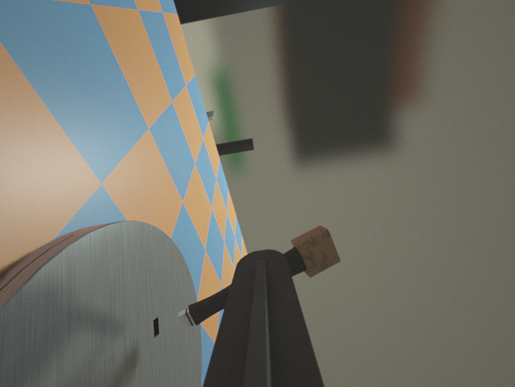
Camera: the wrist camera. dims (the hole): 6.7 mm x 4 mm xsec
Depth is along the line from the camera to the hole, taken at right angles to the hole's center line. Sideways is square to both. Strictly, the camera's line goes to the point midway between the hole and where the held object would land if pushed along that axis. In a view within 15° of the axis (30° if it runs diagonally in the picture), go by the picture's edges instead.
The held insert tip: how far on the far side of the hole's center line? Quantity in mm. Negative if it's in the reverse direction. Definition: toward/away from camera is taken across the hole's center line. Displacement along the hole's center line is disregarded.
-4.7

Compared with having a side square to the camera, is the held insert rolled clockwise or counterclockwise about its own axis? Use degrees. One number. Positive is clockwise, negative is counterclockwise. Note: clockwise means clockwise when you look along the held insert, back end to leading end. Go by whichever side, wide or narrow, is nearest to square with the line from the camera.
-28

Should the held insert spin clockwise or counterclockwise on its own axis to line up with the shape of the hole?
clockwise

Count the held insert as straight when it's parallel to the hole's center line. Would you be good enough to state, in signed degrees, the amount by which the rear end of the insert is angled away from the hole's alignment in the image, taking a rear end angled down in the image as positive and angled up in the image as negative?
-19°

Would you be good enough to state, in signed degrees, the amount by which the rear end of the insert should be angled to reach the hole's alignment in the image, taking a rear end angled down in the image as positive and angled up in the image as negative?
+19°

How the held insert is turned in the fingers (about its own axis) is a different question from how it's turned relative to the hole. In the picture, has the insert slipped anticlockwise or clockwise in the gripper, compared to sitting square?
clockwise

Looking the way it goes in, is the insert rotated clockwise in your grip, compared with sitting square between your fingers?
Yes

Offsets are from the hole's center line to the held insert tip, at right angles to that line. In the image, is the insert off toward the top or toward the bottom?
Top

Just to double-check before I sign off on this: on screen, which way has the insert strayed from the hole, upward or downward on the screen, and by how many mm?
Upward, 0.9 mm

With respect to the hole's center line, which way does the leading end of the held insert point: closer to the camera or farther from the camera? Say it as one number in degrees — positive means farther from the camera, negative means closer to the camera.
-4

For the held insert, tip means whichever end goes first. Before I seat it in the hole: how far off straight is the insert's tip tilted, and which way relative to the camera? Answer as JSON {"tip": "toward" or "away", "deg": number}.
{"tip": "toward", "deg": 4}
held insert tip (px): [181, 321]
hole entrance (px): [156, 327]
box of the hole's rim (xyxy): [153, 316, 159, 338]
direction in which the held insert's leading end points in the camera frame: [-0.90, 0.41, -0.16]
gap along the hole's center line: 12.7 mm
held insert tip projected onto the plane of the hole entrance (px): [150, 325]
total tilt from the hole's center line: 20 degrees
